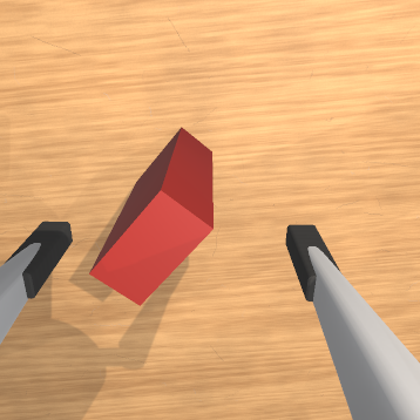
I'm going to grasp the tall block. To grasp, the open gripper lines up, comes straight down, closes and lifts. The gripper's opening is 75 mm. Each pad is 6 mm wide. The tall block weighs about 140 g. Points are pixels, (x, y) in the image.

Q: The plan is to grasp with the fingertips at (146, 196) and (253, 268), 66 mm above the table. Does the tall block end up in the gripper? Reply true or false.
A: false
